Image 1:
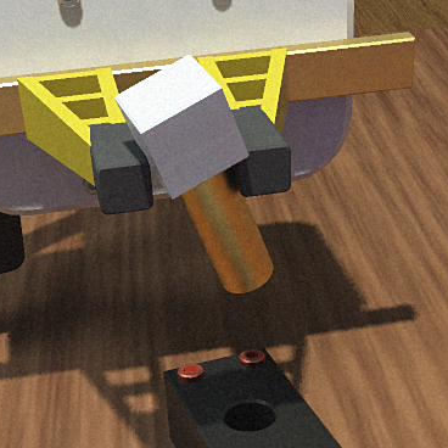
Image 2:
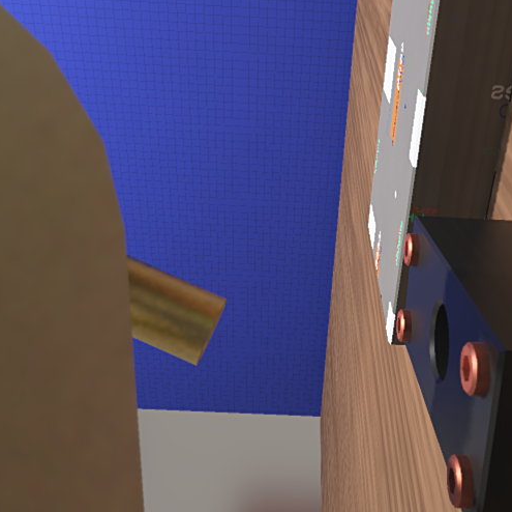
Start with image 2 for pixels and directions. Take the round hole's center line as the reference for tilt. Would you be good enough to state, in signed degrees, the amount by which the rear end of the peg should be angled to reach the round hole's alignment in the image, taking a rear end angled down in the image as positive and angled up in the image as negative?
+21.0°

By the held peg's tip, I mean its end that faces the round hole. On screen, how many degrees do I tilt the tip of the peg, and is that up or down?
21.0°, up

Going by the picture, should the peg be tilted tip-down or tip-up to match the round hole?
tip-up

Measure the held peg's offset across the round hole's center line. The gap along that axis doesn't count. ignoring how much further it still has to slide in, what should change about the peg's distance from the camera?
make it closer

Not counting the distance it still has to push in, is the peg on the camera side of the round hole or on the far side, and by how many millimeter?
On the far side, 1 mm.
